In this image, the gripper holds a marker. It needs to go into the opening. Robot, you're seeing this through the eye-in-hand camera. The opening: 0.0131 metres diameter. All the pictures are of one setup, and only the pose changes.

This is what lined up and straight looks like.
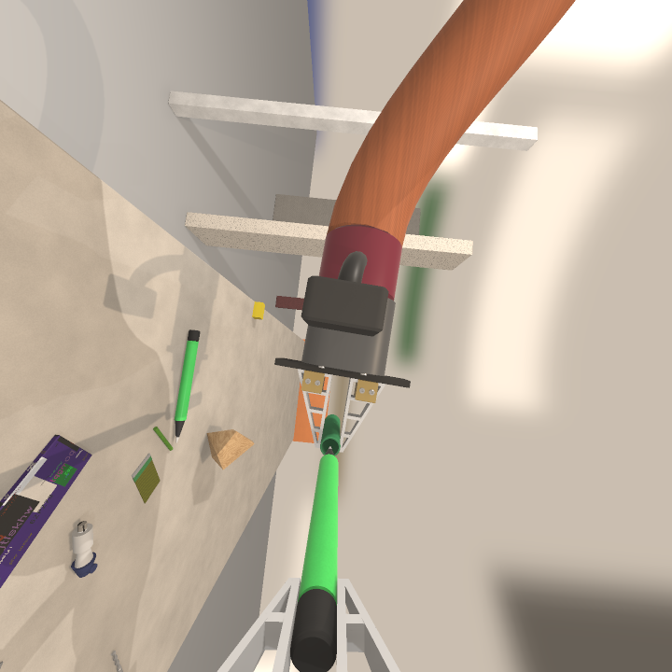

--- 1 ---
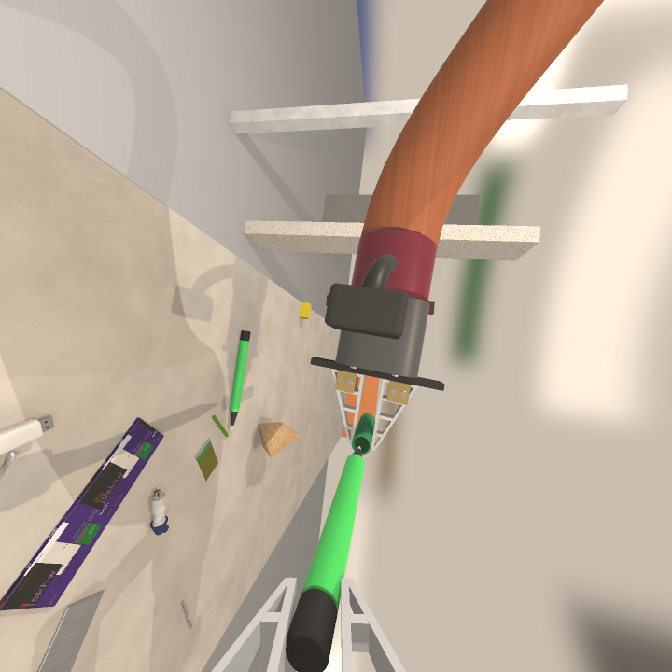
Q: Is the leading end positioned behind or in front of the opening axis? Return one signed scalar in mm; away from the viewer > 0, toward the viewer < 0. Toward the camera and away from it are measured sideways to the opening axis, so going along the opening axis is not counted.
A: -2.5
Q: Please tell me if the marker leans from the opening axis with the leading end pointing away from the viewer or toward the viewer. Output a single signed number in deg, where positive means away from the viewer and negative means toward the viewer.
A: 0
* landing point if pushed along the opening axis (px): [361, 441]
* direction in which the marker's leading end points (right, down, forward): [0.20, 0.00, 0.98]
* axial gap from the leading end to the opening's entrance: 10.2 mm

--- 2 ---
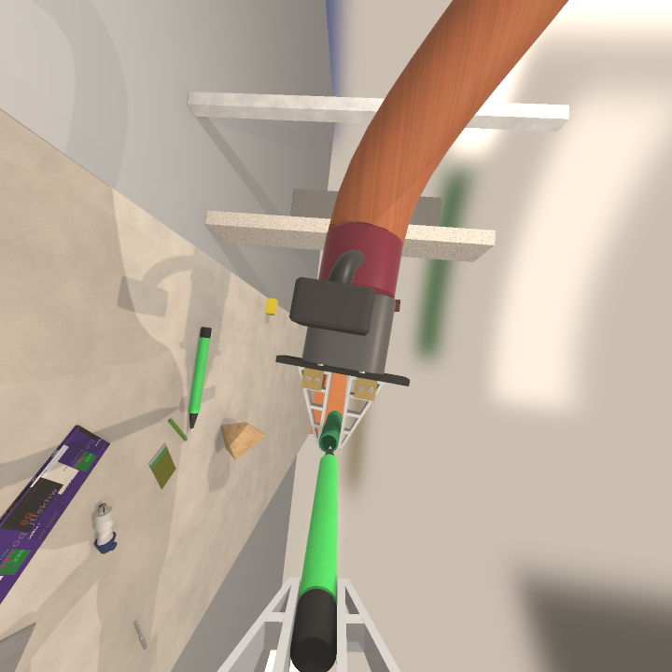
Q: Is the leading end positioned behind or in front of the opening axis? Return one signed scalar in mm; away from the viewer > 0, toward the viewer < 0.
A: 0.7
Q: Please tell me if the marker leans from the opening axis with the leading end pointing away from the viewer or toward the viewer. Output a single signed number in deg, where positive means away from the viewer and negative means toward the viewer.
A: 2
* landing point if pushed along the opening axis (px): [330, 444]
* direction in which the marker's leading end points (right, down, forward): [0.01, 0.01, 1.00]
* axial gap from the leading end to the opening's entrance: 4.3 mm

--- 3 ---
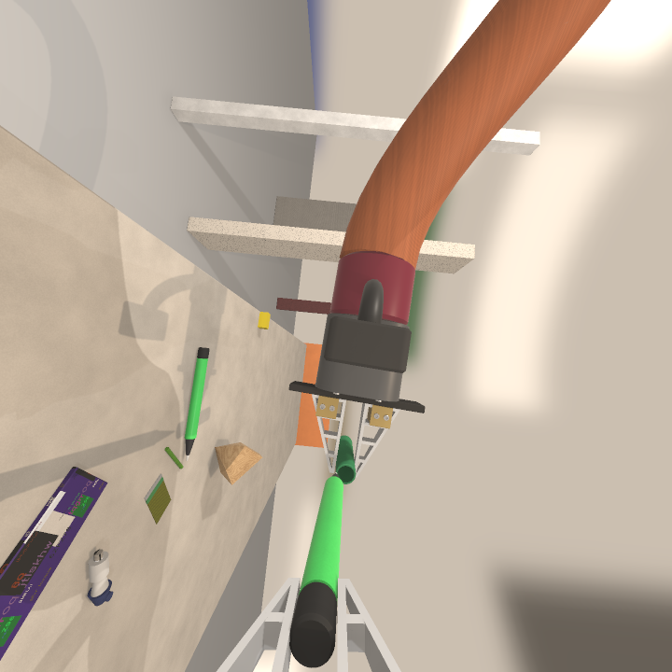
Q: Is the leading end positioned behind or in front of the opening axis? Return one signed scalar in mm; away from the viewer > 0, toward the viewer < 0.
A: -2.1
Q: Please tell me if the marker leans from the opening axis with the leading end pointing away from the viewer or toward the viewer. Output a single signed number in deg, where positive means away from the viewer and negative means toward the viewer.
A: 10
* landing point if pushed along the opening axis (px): [335, 471]
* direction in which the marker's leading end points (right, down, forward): [0.05, 0.17, 0.98]
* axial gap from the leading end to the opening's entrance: 2.1 mm

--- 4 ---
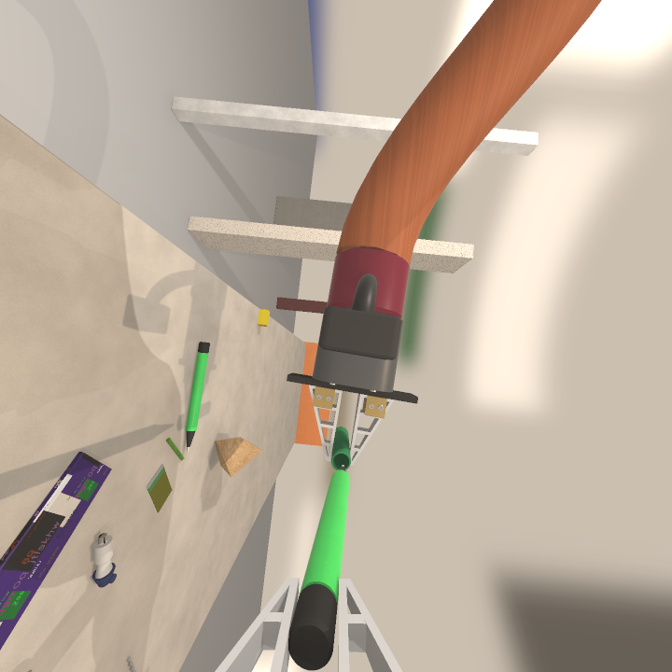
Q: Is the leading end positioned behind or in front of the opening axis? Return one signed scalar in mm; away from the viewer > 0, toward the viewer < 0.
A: -1.4
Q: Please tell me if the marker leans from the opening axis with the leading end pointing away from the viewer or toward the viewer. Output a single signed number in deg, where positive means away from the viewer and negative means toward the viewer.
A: 7
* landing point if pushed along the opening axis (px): [342, 459]
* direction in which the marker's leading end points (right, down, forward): [0.09, 0.12, 0.99]
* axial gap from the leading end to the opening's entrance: 9.2 mm

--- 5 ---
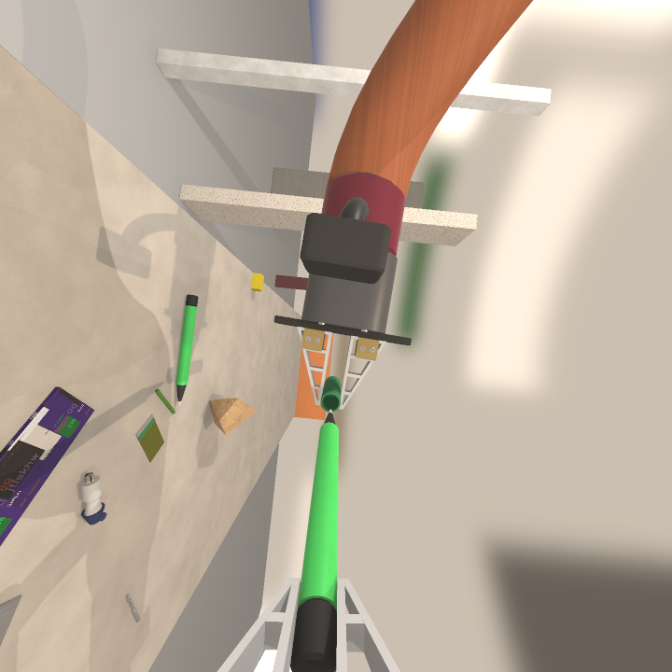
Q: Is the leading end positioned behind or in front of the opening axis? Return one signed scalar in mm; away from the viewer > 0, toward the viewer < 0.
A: 3.8
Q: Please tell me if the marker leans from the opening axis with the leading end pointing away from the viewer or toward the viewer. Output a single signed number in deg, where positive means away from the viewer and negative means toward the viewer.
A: -11
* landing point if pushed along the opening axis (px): [330, 407]
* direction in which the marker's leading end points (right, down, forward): [0.02, -0.26, 0.97]
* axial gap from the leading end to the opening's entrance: 5.3 mm

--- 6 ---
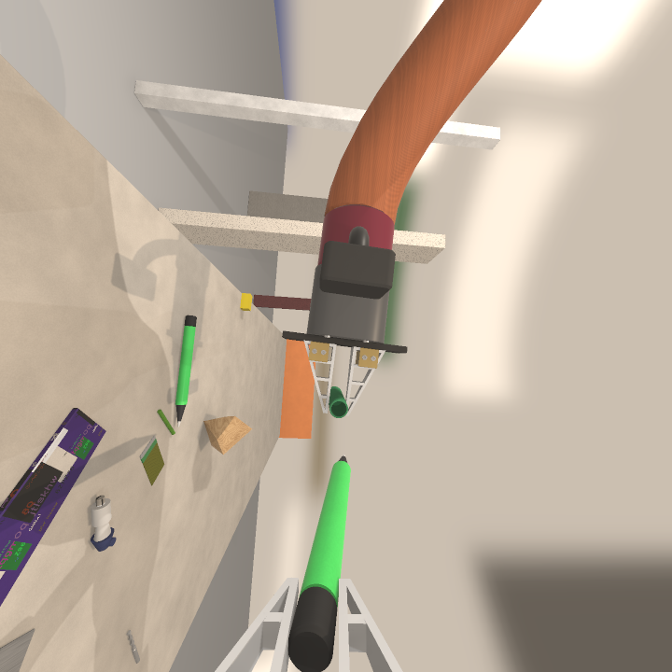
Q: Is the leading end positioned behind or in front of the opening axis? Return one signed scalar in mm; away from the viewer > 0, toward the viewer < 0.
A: 29.8
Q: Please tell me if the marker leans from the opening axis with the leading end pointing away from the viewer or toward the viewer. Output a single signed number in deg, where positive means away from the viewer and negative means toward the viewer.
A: 5
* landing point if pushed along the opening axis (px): [341, 444]
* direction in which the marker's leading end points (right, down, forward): [0.10, 0.06, 0.99]
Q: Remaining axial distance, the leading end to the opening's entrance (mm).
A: Can't tell exactly at this size: about 2 to 26 mm. A closer look would help.

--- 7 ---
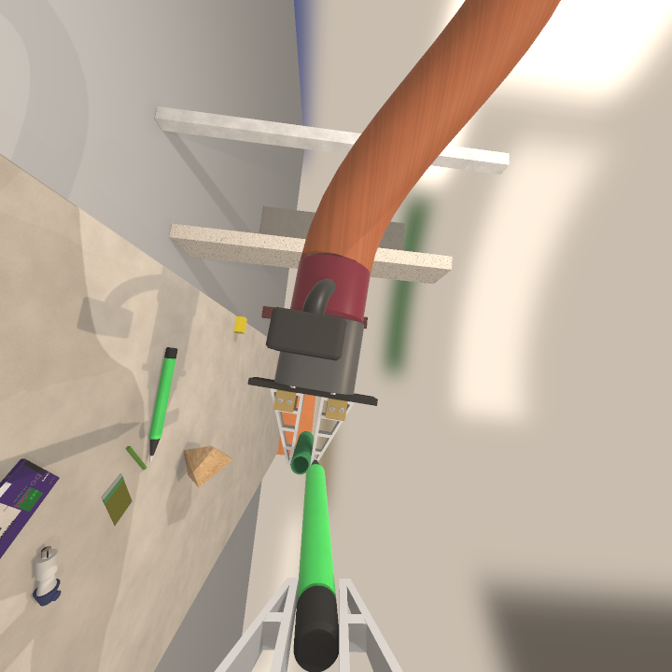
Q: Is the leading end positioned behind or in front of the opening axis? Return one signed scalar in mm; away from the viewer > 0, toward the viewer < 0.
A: -10.4
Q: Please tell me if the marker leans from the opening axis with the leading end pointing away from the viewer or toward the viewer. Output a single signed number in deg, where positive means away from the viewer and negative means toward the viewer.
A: 3
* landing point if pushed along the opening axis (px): [315, 453]
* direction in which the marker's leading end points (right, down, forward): [-0.08, 0.08, 0.99]
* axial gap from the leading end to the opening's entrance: 9.4 mm
